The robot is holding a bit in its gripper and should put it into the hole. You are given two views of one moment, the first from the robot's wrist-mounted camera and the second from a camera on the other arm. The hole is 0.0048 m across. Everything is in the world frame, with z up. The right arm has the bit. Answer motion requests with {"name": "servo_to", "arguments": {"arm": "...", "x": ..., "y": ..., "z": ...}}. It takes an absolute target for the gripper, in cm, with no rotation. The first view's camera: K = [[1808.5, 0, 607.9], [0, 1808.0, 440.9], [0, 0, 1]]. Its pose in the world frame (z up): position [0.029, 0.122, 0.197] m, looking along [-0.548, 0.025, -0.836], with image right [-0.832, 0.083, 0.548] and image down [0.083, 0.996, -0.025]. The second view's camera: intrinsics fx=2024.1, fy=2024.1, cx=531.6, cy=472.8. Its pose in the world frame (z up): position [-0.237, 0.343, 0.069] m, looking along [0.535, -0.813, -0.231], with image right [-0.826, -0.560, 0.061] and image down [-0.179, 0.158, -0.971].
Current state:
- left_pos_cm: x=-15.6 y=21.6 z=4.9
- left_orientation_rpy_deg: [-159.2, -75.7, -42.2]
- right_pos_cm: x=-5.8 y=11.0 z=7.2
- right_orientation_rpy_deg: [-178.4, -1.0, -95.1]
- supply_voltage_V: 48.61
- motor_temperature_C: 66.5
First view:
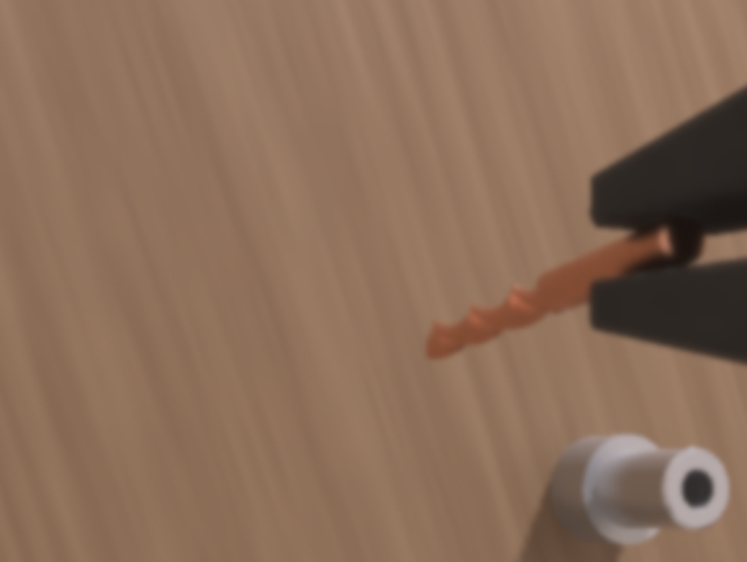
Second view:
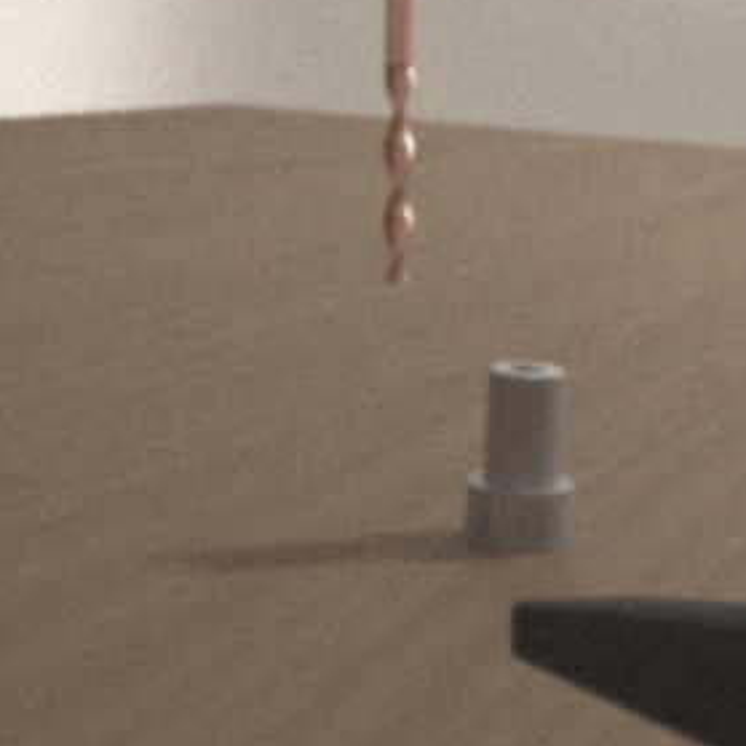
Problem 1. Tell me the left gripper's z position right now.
4.9 cm

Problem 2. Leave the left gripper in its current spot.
{"name": "servo_to", "arguments": {"arm": "left", "x": -15.6, "y": 21.6, "z": 4.9}}
